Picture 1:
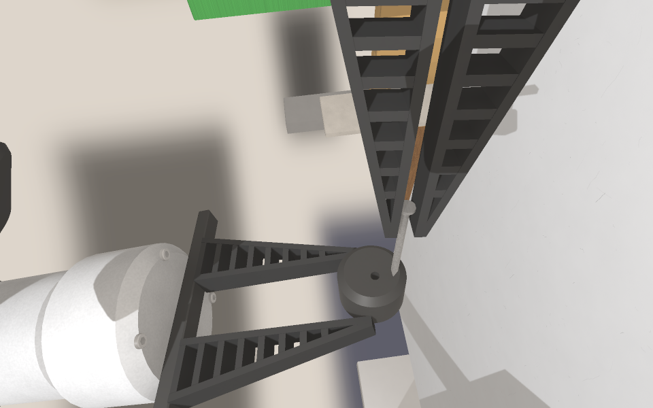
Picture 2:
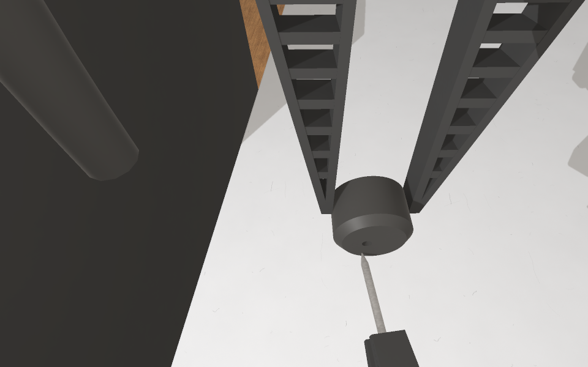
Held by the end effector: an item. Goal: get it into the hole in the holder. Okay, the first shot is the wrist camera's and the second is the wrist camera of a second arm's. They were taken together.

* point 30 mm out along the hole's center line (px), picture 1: (376, 223)
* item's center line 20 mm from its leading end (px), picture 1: (400, 236)
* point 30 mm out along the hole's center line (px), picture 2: (383, 351)
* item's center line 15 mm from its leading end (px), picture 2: (374, 301)
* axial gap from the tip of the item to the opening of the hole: 0.2 mm
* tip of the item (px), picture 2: (361, 253)
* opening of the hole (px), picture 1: (375, 275)
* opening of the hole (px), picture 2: (367, 243)
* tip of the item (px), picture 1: (393, 275)
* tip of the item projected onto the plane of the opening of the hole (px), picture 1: (393, 276)
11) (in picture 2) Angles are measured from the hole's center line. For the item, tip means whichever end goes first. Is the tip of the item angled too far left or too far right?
Too far left
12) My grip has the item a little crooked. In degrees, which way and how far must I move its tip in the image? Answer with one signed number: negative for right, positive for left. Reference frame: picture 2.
-5.9°
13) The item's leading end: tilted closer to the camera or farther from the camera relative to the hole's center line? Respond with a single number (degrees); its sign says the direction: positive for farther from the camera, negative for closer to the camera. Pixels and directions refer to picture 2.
-6.2
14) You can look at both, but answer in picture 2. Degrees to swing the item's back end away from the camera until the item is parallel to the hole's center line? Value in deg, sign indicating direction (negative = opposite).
-6.2
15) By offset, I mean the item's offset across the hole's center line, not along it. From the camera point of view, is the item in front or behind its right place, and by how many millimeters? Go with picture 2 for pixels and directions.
Behind, 5.8 mm
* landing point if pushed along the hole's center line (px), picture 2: (361, 252)
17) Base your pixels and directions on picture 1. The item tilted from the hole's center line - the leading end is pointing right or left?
left
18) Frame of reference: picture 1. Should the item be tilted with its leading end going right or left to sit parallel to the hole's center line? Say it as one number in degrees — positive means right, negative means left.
3.2
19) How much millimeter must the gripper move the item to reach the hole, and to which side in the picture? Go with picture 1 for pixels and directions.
6.1 mm to the left
